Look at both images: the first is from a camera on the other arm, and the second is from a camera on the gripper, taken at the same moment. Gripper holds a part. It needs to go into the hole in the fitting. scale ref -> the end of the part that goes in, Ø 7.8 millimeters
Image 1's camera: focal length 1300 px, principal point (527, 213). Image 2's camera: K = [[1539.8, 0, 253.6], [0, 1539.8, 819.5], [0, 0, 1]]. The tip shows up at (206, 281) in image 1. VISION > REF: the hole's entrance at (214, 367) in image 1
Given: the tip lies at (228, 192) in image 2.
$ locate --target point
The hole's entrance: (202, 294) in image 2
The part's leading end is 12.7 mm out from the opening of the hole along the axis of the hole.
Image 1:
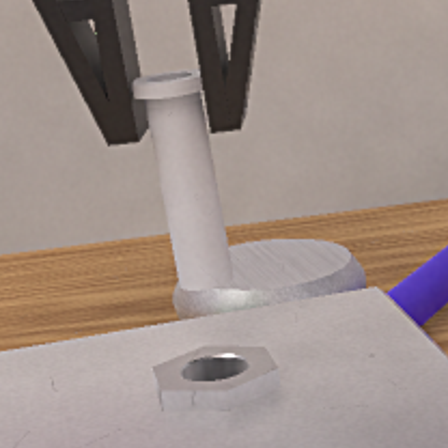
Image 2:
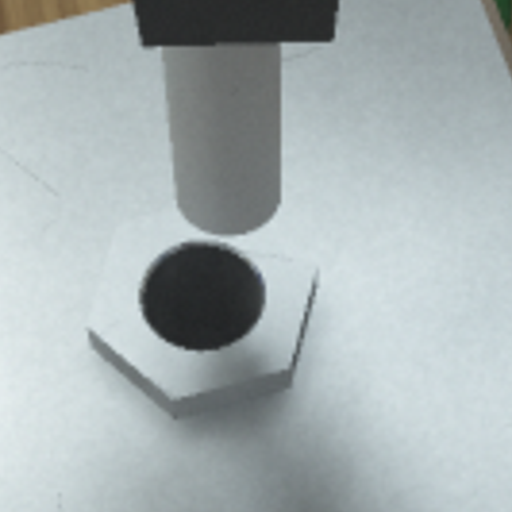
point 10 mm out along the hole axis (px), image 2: (196, 216)
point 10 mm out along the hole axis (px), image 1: (207, 303)
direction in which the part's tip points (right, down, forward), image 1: [0.10, 0.95, 0.28]
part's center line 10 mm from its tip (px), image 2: (223, 87)
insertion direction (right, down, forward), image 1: [0.05, 0.96, 0.27]
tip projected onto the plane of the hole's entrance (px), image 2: (233, 294)

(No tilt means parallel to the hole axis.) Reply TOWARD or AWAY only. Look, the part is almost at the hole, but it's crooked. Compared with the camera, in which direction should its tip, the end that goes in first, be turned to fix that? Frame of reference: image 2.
AWAY

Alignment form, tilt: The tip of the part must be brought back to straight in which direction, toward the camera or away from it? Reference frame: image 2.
The tip must be brought back 3° away from the camera.
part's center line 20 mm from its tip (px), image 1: (182, 149)
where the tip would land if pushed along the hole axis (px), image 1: (216, 361)

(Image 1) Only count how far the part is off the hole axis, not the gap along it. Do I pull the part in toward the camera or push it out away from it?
Pull it in toward the camera, 2 mm.

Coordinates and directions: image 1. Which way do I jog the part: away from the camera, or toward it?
toward
